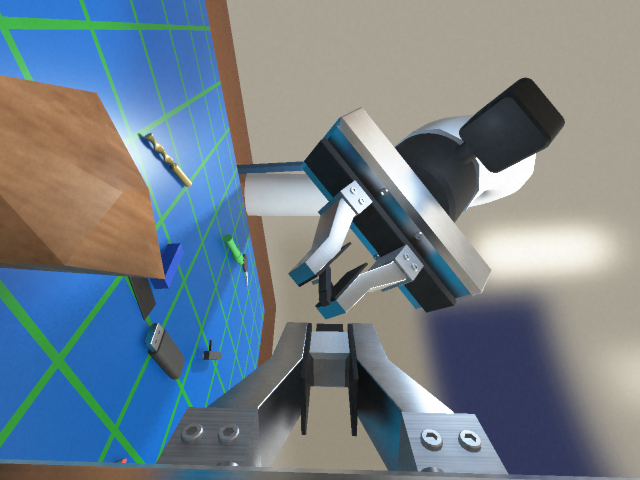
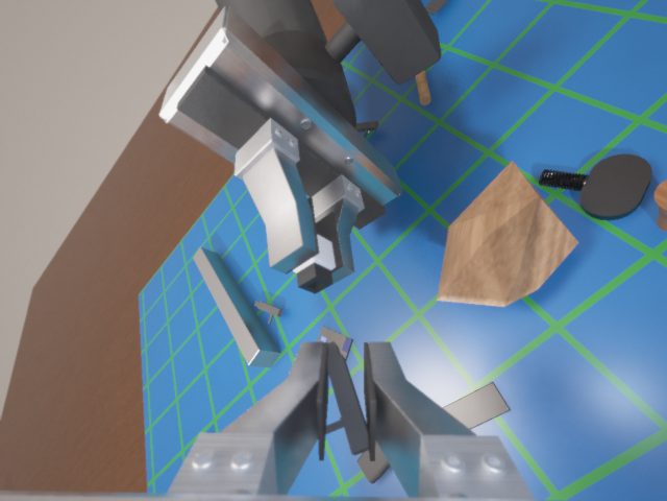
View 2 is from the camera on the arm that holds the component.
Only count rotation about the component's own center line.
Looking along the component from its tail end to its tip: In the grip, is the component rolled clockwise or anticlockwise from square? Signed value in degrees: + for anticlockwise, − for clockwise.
16
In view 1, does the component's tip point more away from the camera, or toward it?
Toward
